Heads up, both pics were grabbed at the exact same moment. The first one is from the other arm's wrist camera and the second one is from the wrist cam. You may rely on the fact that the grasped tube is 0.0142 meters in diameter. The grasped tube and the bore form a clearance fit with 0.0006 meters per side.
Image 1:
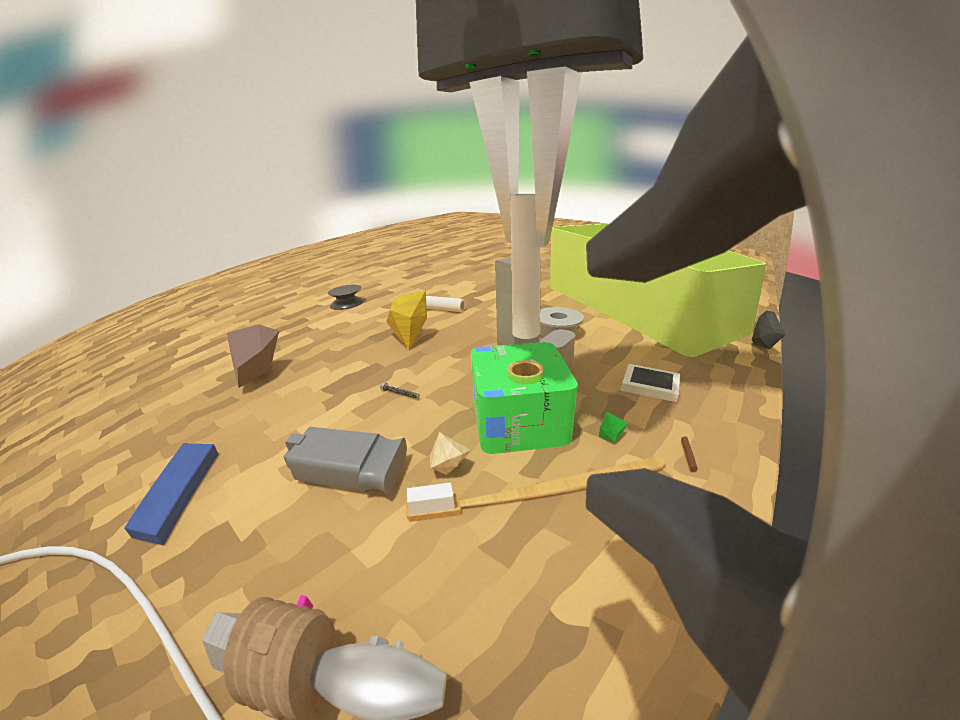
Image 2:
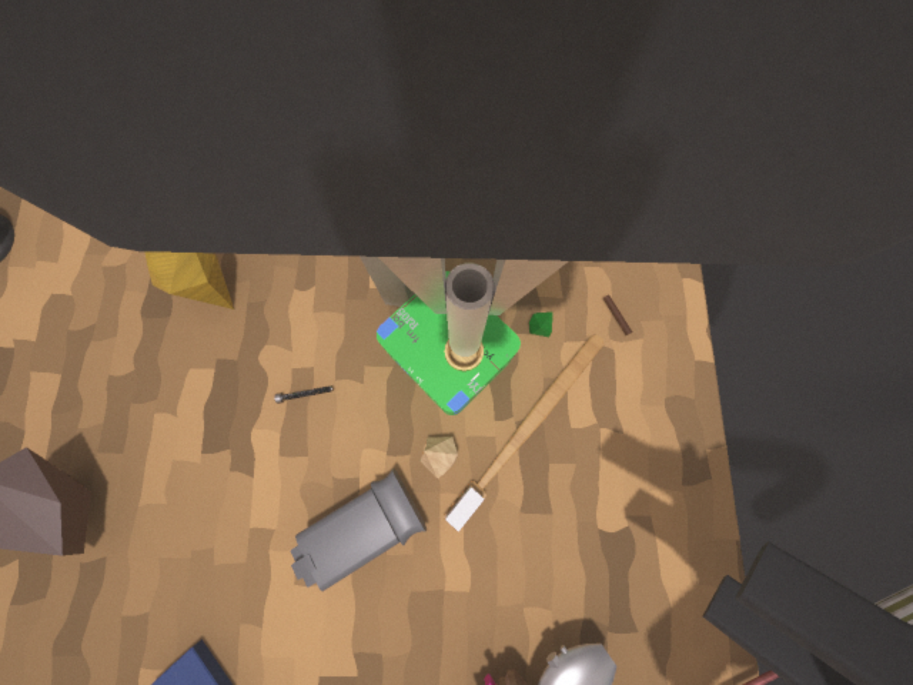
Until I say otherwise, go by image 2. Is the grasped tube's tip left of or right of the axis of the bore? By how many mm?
0 mm
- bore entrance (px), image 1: [525, 368]
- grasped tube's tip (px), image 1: [525, 333]
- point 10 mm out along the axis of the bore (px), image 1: [525, 352]
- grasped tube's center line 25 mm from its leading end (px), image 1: [526, 287]
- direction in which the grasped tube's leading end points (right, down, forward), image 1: [0.04, 0.89, 0.46]
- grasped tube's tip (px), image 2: [464, 341]
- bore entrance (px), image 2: [464, 350]
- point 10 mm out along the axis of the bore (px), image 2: [464, 346]
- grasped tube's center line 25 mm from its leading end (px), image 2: [466, 327]
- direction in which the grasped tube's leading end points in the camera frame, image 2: [-0.01, 0.22, 0.98]
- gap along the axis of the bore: 21 mm
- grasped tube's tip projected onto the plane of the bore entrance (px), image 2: [464, 350]
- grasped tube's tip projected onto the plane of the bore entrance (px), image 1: [525, 368]
